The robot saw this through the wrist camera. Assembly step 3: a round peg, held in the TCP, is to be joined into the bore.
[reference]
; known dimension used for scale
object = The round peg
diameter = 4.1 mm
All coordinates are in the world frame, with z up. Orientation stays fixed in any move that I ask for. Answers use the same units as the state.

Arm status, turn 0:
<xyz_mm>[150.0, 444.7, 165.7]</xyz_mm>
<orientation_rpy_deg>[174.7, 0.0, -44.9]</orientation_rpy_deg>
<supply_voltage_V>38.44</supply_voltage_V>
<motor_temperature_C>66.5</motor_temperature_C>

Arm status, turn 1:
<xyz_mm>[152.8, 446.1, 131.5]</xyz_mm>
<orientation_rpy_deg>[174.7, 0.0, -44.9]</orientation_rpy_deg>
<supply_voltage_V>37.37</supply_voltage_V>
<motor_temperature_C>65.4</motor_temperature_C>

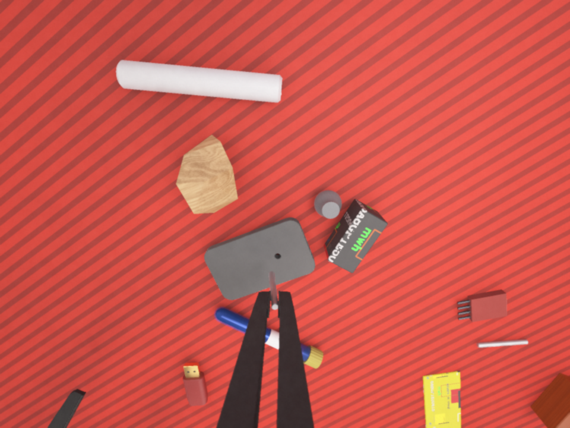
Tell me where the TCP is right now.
[152.8, 446.1, 131.5]
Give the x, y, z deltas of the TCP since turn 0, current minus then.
[2.8, 1.4, -34.2]
